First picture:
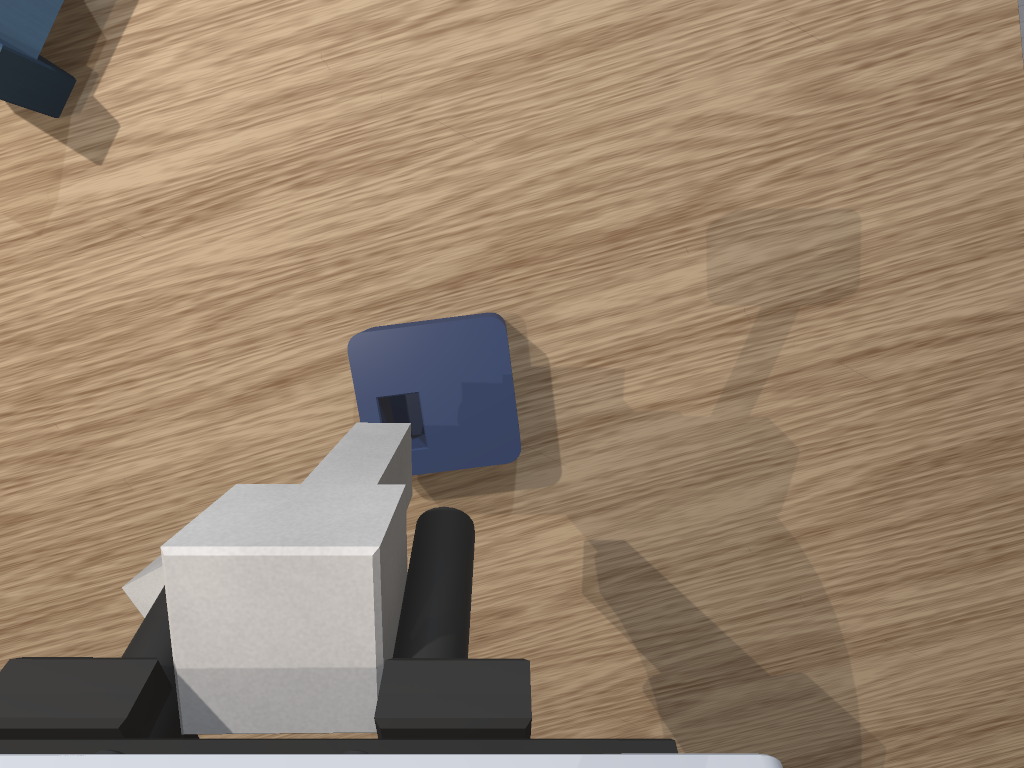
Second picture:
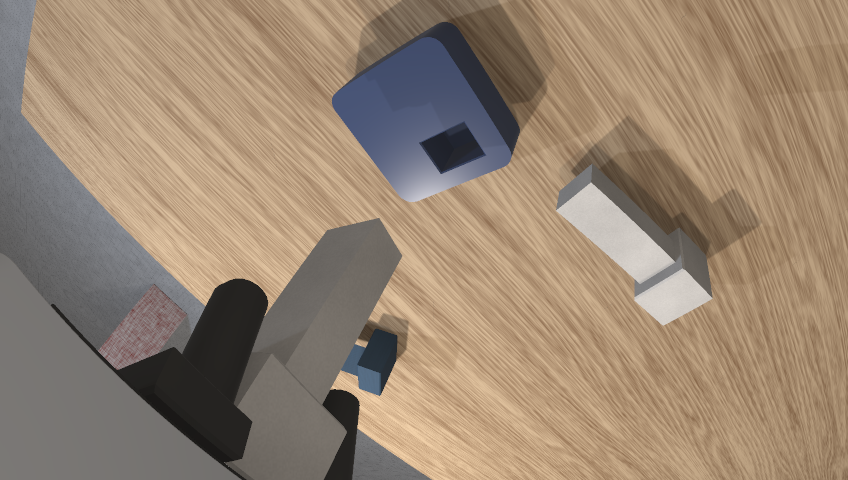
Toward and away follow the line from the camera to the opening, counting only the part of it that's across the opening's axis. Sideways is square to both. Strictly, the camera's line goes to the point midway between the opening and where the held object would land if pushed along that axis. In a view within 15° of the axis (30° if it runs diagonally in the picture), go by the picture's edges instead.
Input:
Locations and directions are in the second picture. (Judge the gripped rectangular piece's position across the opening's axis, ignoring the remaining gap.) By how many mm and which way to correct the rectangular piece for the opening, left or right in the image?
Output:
11.5 mm right
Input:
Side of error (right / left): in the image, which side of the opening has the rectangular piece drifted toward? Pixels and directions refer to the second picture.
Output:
Left
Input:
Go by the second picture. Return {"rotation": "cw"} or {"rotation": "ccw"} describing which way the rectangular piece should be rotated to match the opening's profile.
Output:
{"rotation": "ccw"}
